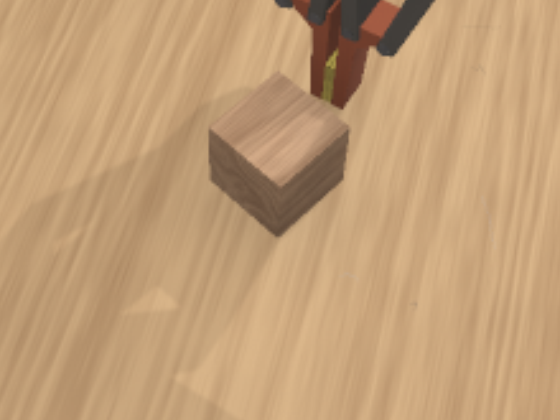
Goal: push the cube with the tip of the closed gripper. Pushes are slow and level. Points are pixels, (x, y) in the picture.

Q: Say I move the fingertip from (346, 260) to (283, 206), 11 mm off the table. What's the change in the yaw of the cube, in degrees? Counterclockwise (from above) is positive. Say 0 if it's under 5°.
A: -16
